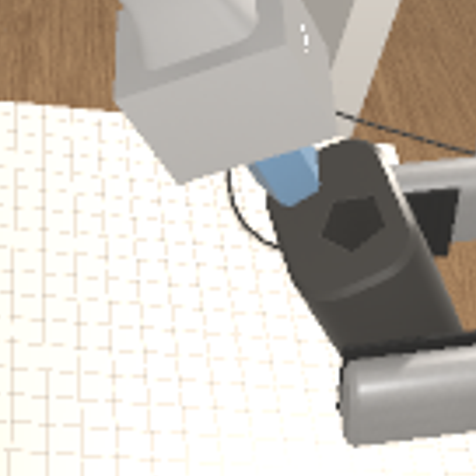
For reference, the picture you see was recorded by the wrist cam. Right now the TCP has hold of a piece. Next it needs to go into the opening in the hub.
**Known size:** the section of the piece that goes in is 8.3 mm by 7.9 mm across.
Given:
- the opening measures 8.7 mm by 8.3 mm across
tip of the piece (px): [296, 183]
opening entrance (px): [352, 222]
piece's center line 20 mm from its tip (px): [231, 80]
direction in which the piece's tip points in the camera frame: [0.48, 0.48, 0.73]
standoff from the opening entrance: 12 mm
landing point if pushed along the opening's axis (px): [326, 235]
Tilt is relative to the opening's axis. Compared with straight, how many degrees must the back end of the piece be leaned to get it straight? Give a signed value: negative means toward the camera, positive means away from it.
-2°
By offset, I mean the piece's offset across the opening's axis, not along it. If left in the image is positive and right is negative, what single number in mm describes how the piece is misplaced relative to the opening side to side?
+4 mm
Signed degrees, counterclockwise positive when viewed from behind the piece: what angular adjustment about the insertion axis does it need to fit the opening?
+12
